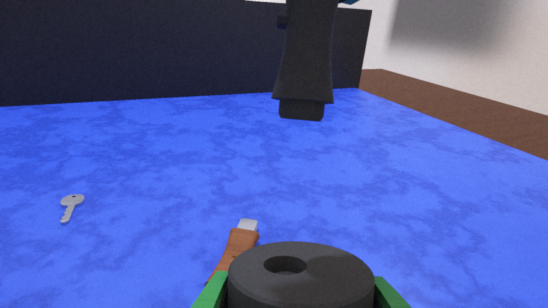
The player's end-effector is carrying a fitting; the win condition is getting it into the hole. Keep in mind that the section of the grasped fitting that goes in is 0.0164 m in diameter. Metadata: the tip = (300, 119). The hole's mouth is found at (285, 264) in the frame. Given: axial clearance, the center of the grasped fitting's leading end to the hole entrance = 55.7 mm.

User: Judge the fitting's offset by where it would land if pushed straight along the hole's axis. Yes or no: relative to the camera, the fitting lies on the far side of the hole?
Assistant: No
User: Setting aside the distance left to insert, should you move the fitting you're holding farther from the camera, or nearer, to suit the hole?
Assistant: Farther
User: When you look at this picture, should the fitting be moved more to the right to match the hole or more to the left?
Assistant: left
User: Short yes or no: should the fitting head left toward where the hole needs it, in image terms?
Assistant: Yes
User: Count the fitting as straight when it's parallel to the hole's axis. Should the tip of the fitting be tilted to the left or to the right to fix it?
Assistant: The tip should be tilted to the right.
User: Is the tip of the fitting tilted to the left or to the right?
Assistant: The tip is tilted to the left.
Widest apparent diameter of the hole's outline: 44 px
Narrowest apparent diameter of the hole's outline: 19 px
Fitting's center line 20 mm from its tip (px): (305, 63)
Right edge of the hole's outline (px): (307, 265)
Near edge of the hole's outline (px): (284, 274)
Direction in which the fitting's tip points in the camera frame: [-0.09, 0.99, 0.10]
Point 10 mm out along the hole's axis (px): (285, 239)
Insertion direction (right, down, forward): [-0.02, 0.99, 0.12]
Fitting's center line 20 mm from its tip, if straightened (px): (302, 63)
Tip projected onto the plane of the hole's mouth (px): (296, 266)
